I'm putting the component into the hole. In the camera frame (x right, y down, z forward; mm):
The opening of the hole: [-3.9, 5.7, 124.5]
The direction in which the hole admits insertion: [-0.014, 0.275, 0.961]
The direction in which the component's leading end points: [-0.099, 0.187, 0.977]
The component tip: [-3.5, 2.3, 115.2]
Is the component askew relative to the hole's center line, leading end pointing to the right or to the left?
left

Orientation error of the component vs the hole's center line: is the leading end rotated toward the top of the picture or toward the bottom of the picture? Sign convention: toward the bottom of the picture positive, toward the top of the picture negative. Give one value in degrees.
-5

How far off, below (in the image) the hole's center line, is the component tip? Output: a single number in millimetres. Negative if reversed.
-0.6
